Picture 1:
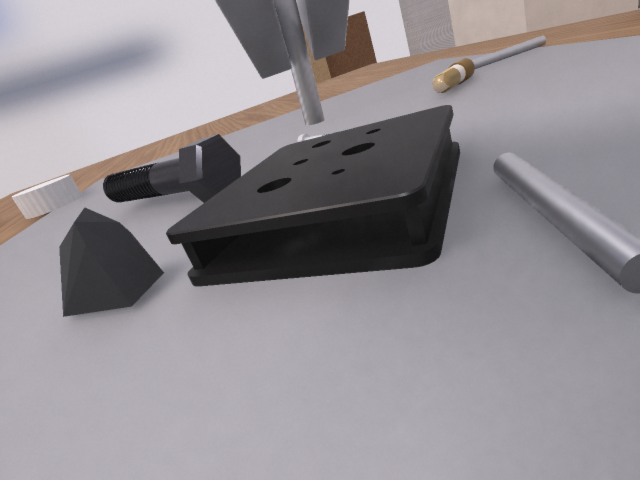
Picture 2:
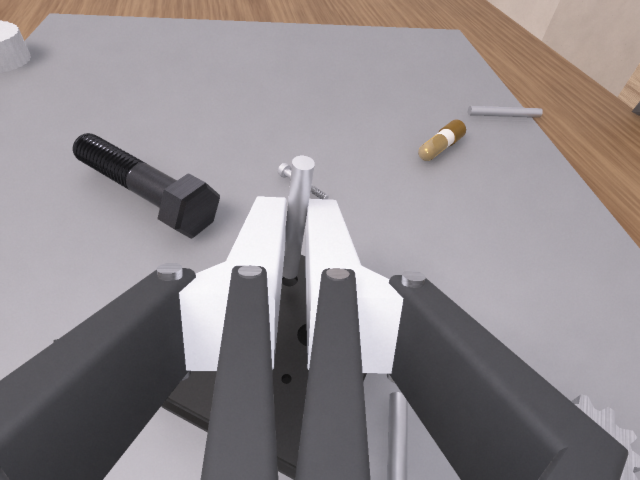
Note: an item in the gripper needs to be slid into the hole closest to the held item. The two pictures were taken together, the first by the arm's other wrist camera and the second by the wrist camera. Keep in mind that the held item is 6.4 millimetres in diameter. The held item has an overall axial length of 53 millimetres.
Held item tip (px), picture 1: (315, 122)
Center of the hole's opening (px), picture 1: (321, 144)
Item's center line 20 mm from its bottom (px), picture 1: (298, 55)
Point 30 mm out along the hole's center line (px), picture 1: (291, 49)
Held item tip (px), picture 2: (289, 271)
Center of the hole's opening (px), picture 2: (289, 279)
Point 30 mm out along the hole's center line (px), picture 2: (290, 226)
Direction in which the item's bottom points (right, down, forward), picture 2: [-0.14, 0.64, 0.75]
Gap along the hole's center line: 7.6 mm
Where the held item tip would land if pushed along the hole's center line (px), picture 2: (289, 283)
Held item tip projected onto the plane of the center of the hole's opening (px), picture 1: (322, 145)
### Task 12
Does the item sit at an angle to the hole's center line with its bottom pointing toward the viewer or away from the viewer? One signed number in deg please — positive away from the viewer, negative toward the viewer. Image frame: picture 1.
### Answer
1.6
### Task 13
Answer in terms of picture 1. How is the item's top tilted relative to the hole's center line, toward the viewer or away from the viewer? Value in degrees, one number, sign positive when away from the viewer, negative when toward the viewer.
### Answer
-1.6
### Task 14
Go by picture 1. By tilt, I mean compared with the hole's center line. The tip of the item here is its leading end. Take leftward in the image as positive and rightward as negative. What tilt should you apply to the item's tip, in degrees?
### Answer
-3.6°
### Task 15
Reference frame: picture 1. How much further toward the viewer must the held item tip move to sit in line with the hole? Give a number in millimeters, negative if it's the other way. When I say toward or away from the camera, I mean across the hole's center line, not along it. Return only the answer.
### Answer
-2.1
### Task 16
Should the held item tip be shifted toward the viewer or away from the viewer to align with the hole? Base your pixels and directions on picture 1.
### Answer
Away
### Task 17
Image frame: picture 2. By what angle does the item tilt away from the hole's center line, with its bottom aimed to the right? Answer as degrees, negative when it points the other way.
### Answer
-3.5
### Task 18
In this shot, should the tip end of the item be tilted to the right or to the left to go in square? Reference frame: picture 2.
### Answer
It should be tilted to the right.
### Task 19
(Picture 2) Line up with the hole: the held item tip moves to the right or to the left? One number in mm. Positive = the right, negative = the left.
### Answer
-0.1
